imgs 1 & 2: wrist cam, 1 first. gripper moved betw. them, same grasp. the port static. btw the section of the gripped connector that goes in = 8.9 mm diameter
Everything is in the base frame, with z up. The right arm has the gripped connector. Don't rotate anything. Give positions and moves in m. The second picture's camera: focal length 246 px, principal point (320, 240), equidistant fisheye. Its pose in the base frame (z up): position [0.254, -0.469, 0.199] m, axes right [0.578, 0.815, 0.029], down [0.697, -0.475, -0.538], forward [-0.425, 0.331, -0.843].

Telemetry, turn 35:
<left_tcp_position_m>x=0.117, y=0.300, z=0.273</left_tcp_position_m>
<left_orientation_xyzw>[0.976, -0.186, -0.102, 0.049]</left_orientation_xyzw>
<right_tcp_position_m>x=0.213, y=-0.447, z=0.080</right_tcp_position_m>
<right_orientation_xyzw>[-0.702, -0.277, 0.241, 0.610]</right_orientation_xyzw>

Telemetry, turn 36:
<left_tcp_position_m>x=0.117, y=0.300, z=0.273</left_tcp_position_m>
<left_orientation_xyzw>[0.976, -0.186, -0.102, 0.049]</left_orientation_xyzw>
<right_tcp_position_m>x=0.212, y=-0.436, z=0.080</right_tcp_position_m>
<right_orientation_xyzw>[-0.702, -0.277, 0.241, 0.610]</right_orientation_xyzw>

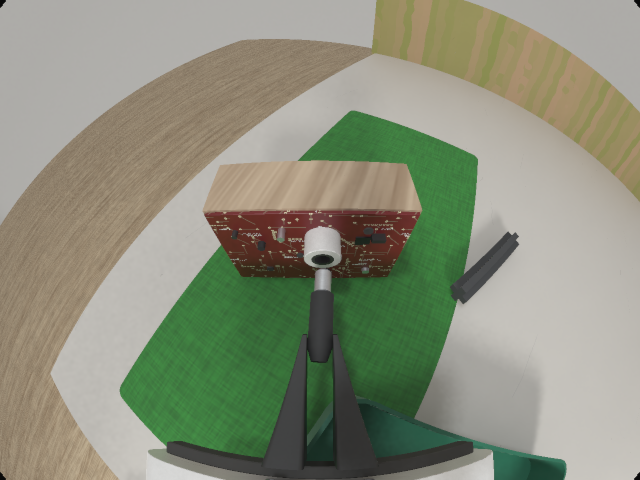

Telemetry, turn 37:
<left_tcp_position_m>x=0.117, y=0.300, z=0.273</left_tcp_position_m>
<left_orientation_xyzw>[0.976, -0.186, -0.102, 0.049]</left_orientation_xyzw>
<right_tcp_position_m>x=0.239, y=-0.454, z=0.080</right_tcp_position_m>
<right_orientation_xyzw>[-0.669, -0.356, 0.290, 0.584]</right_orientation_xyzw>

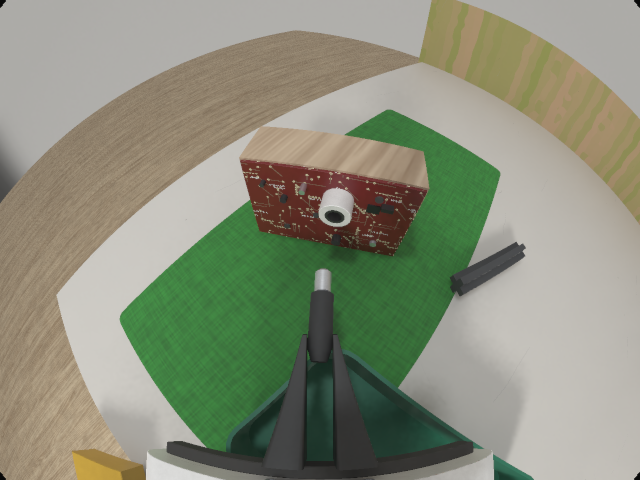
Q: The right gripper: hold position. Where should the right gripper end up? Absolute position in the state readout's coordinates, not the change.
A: x=0.239, y=-0.454, z=0.080
